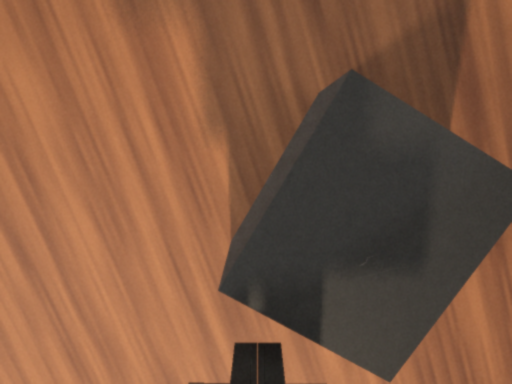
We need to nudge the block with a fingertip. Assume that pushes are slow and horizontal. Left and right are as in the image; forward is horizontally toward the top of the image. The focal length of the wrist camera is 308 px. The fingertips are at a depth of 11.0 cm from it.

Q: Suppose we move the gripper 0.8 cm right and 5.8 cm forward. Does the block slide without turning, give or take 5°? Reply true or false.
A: false
